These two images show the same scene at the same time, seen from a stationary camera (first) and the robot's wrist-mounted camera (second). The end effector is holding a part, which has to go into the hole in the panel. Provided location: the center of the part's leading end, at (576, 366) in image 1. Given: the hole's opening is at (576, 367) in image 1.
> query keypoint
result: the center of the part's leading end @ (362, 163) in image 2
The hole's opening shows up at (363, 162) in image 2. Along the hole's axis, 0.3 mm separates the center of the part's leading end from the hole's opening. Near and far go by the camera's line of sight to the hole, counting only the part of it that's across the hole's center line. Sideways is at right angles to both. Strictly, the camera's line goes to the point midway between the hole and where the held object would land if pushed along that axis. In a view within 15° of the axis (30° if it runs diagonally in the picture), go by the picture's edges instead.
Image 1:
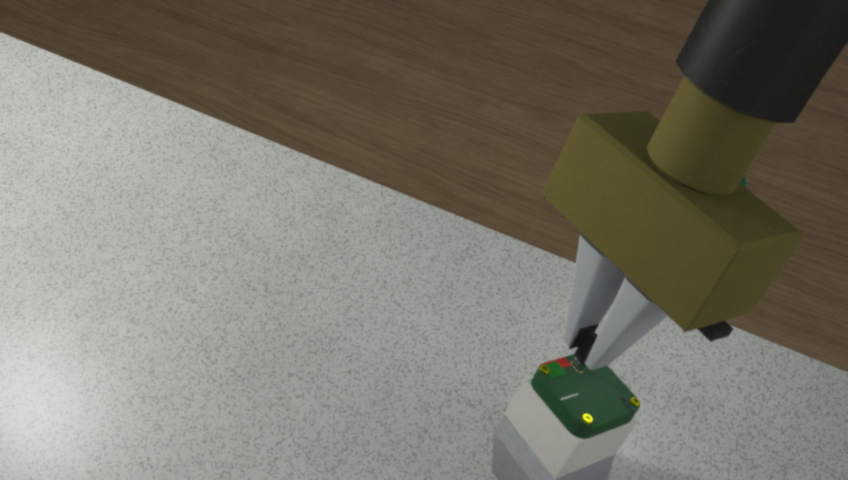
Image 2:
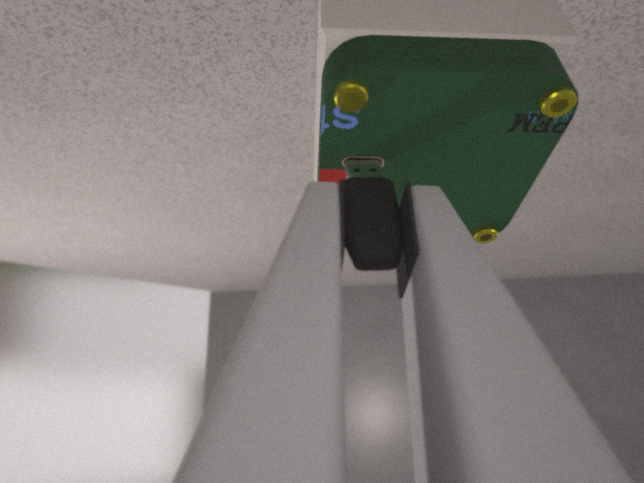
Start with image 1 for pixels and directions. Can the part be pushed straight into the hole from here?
Yes. It's lined up and straight, so push it straight in.
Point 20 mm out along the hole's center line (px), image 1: (589, 344)
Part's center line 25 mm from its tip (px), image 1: (594, 339)
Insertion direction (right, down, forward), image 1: [-0.32, 0.76, 0.57]
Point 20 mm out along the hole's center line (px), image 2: (369, 232)
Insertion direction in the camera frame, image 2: [-0.01, -0.81, 0.59]
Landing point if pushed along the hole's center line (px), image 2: (362, 162)
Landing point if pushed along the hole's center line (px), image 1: (576, 367)
